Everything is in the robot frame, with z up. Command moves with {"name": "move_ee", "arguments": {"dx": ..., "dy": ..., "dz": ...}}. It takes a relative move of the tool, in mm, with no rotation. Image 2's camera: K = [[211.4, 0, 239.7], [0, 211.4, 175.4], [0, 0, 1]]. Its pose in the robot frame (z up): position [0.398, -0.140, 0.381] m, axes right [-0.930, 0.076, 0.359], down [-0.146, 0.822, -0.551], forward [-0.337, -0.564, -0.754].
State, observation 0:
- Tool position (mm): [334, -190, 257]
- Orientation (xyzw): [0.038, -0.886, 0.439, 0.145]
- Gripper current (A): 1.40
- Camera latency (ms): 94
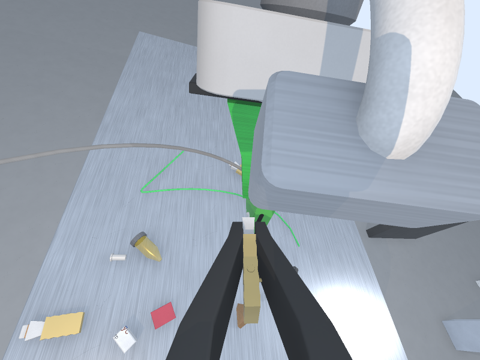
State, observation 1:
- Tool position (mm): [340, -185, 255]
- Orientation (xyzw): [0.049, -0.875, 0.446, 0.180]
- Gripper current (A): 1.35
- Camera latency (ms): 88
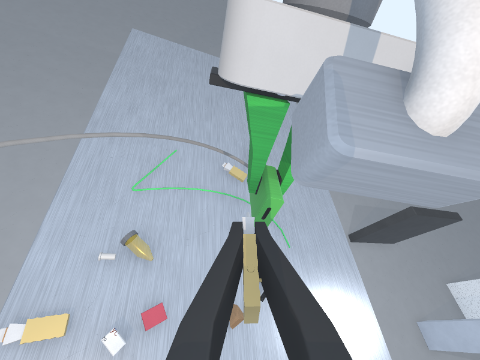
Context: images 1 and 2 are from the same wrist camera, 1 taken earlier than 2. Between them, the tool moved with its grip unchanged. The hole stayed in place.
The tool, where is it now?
[340, -185, 255]
